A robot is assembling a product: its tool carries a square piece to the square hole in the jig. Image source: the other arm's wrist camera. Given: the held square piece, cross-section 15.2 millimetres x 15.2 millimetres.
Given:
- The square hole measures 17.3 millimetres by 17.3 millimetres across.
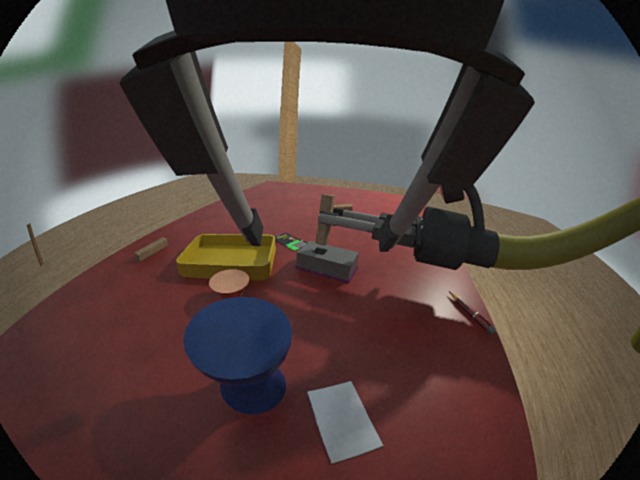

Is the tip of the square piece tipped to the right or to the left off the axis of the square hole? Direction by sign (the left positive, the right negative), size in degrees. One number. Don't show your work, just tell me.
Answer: 4.4

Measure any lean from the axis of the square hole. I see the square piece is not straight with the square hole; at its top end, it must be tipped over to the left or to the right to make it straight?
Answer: It must be tipped to the left.

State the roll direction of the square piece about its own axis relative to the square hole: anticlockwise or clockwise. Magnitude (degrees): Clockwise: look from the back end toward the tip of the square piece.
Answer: Unclear from this view: somewhere between 35.0° clockwise and 6.0° anticlockwise. A closer look or another angle would help.

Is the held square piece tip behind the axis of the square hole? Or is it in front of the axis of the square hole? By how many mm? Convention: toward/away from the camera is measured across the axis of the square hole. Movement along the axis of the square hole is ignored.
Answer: Hard to tell from this view: probably between 4.0 mm in front and 8.0 mm behind. A closer look or another angle would help.

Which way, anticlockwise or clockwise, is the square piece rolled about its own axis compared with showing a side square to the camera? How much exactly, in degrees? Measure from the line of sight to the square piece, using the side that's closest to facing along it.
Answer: Hard to tell from this view: probably between 55.0° clockwise and 13.0° clockwise. A closer look or another angle would help.

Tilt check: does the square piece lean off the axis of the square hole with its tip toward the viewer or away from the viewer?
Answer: Toward

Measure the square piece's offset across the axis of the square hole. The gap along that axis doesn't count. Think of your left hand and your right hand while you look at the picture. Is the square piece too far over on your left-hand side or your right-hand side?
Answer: It's too far over on the right-hand side.

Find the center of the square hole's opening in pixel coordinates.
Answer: (319, 250)

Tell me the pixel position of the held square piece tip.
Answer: (321, 243)

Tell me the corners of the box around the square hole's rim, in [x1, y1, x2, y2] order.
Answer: [311, 246, 327, 255]

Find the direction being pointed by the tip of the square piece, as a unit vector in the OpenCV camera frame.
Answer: [-0.13, 0.96, 0.25]

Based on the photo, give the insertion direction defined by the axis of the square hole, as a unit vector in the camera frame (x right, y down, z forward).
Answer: [-0.05, 0.91, 0.42]

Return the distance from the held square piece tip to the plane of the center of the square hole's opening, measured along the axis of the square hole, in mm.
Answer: 9.7

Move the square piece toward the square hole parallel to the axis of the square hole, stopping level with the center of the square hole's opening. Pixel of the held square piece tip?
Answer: (321, 250)

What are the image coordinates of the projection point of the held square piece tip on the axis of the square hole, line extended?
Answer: (320, 244)

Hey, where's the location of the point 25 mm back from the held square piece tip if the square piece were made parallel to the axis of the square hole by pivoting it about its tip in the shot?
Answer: (322, 226)
